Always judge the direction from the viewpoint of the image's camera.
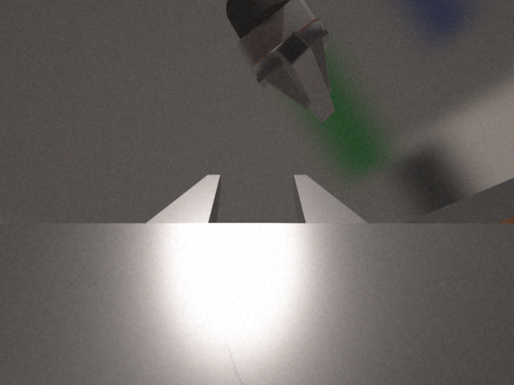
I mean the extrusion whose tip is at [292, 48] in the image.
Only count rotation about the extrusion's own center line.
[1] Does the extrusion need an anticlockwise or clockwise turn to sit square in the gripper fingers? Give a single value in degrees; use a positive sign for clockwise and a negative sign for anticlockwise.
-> +11.2

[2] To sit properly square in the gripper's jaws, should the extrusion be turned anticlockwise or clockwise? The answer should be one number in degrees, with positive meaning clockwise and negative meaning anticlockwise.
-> +11.2
